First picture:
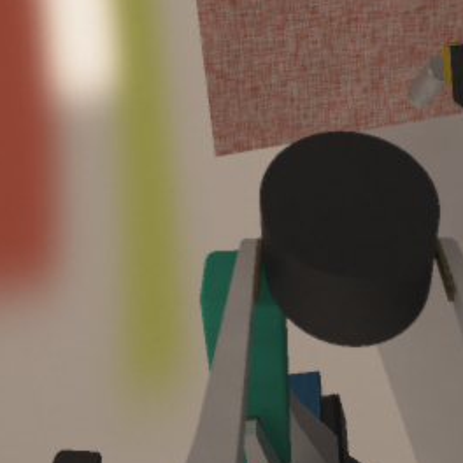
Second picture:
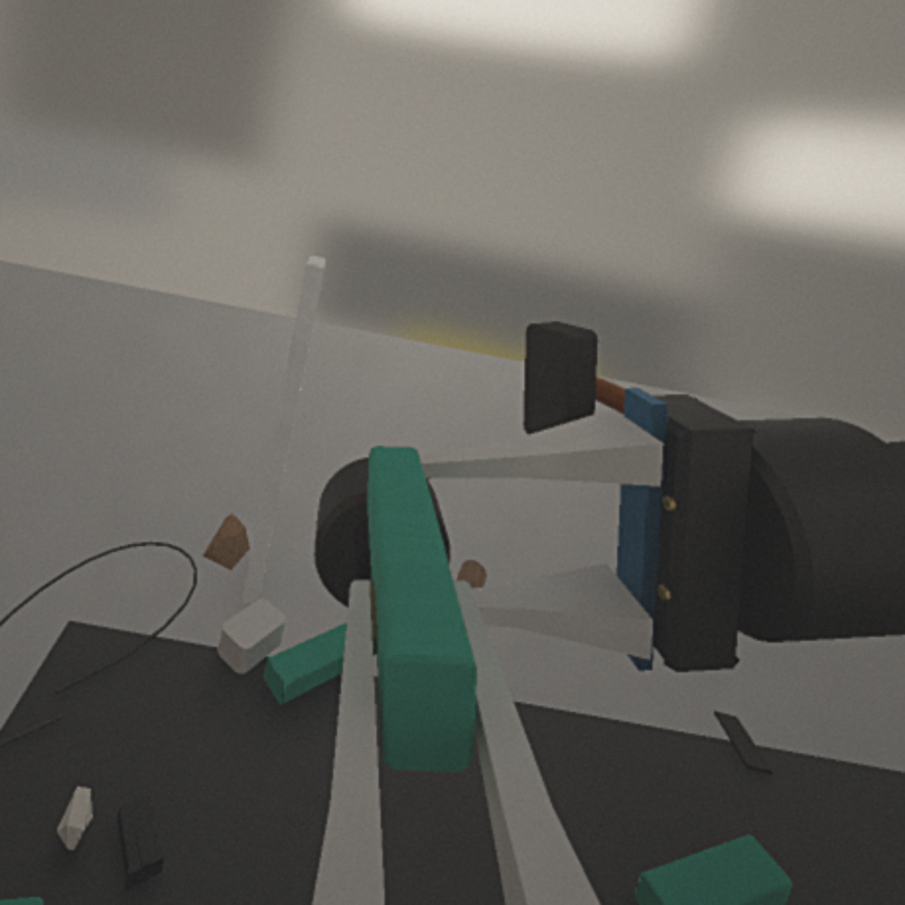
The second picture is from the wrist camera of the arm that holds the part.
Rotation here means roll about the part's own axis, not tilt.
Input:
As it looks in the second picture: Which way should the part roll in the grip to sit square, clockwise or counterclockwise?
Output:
counterclockwise
